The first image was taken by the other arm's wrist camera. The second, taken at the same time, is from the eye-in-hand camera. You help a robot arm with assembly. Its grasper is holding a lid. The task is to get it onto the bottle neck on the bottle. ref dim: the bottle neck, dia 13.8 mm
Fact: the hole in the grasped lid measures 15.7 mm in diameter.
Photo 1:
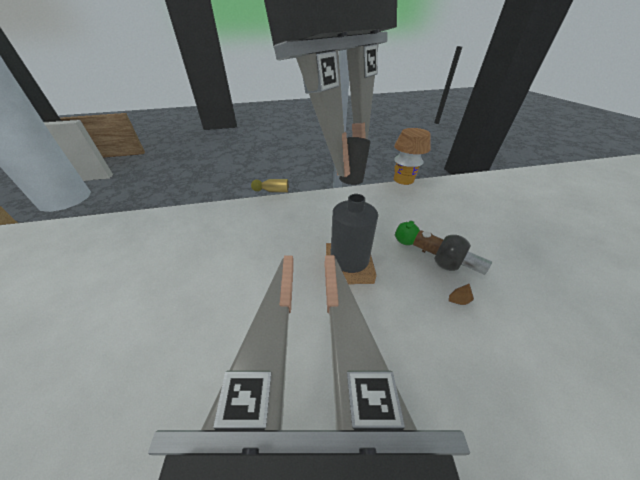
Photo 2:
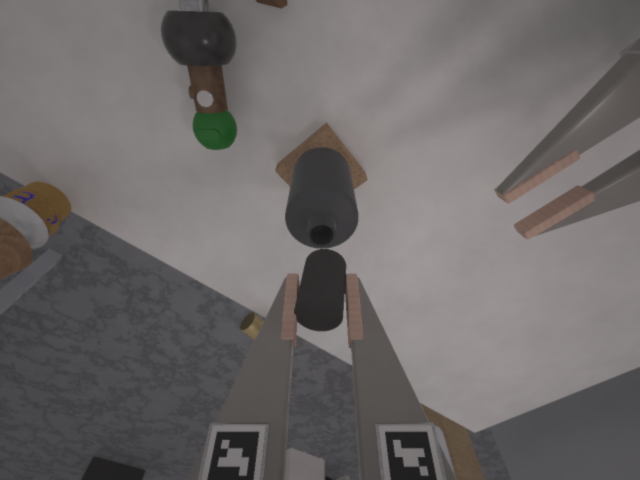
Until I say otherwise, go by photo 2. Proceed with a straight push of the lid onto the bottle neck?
Not yet. Tilt the lid's rear end 6° right, pivoting on its leading end. Move the lid 2 mm left and 6 mm to the near side. Then guide it straight on.
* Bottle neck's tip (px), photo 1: (356, 198)
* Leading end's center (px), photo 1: (351, 179)
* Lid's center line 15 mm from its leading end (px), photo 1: (354, 160)
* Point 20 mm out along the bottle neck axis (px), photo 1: (359, 175)
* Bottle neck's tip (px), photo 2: (321, 235)
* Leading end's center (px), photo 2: (325, 264)
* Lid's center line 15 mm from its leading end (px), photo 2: (322, 288)
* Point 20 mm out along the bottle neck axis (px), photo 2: (321, 261)
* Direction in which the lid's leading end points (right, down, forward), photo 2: [0.10, -0.57, 0.82]
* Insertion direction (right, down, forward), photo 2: [0.00, -0.57, 0.82]
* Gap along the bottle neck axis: 15 mm
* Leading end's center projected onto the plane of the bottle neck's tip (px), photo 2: (325, 244)
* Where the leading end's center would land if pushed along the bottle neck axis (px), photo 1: (349, 196)
